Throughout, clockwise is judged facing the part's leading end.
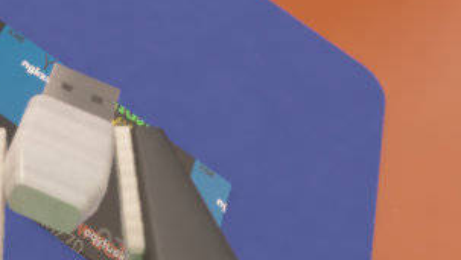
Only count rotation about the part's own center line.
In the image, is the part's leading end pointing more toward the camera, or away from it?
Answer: Away

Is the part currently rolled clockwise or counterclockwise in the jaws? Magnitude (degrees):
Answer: Counterclockwise, 20°

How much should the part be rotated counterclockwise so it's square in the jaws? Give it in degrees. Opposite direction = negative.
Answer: -20
